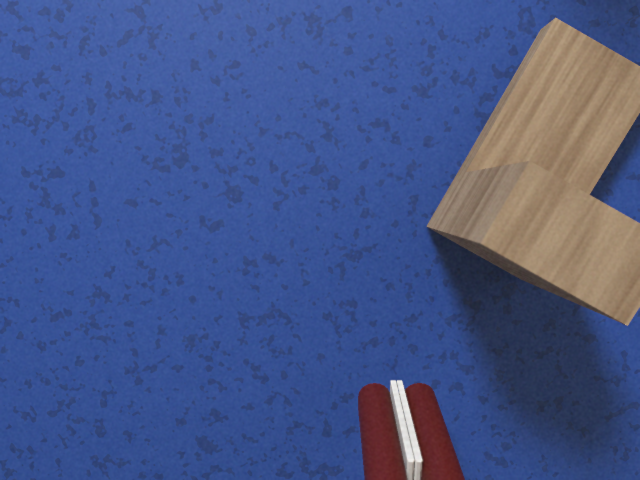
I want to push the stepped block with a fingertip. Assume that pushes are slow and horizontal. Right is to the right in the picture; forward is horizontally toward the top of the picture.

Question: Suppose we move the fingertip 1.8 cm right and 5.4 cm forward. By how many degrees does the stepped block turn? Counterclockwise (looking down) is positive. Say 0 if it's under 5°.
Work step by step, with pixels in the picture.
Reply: The push goes from (395, 398) to (460, 222).
In the picture, it goes mostly up.
The center of mass is at (534, 197). Projected to the push's height, it's at (529, 197).
The push's line passes left of the center of mass.
Pushing up, left of the center of mass, turns it clockwise.
Answer: -12

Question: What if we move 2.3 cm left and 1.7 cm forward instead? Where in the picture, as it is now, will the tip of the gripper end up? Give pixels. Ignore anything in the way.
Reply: (319, 342)

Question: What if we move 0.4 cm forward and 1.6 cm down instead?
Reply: (388, 367)

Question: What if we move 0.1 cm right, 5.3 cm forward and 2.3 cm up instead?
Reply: (416, 230)
